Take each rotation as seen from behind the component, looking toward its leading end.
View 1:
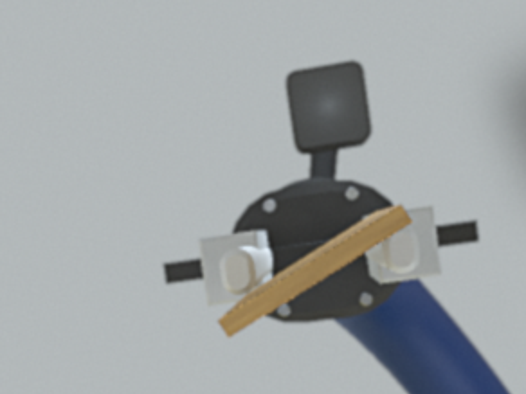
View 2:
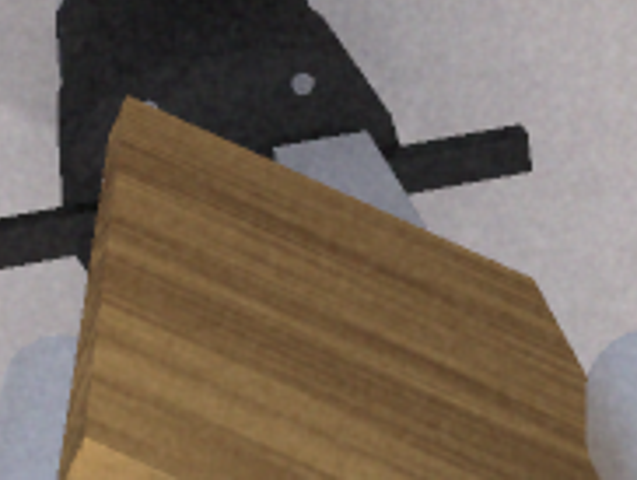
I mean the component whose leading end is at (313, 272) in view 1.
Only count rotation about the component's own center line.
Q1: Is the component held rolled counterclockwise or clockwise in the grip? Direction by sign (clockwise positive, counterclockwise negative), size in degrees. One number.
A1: 25
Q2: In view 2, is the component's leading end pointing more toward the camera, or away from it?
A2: away
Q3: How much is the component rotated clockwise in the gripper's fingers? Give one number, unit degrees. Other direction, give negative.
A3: 25
